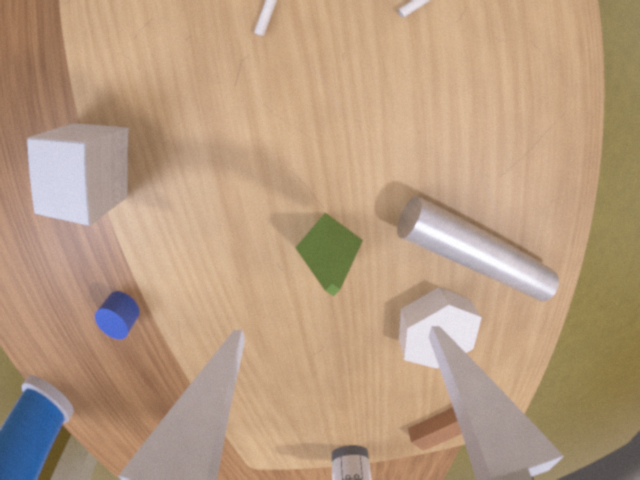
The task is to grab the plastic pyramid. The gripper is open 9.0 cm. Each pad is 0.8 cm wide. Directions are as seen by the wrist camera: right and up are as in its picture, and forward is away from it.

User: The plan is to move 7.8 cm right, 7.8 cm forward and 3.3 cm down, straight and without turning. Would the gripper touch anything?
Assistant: No
